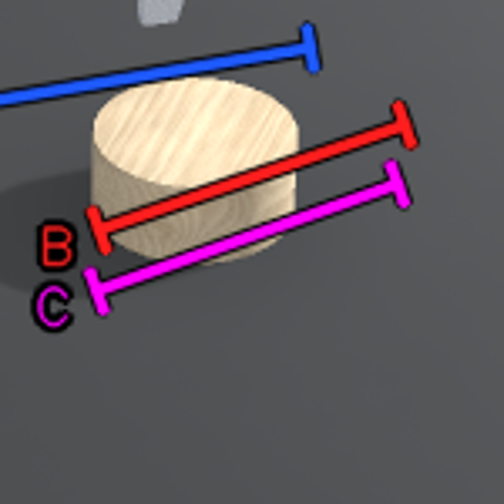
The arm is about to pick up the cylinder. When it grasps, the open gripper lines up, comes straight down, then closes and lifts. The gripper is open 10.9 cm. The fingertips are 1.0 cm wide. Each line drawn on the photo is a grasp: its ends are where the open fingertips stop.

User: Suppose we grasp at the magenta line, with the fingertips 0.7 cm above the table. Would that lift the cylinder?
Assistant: No
